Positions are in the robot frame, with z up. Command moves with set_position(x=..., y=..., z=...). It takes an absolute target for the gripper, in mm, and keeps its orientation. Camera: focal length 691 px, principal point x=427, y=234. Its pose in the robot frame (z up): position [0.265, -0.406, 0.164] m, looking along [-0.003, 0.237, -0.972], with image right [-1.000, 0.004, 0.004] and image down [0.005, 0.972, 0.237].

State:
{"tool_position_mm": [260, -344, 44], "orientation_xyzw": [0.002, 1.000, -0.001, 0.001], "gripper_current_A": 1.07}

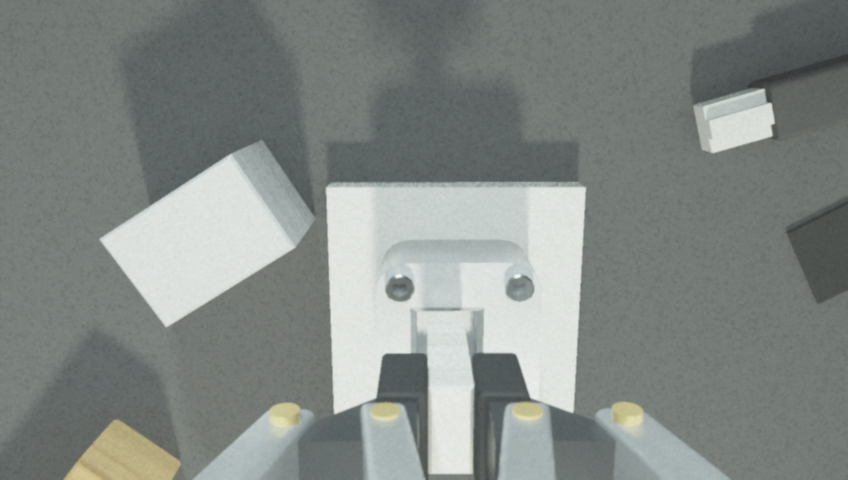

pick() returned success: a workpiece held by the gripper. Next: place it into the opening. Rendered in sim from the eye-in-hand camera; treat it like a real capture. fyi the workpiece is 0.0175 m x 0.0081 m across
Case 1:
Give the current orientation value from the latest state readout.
[0.002, 1.000, -0.001, 0.001]

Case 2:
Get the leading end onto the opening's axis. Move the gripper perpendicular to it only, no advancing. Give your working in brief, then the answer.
Now at [260, -344, 44]
Move by [0, 2, 0]
x: 260 + 0 = 260
y: -344 + 2 = -342
z: 44 + 0 = 44
Answer: set_position(x=260, y=-342, z=44)

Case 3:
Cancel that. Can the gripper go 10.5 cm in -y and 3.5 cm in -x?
set_position(x=225, y=-449, z=44)
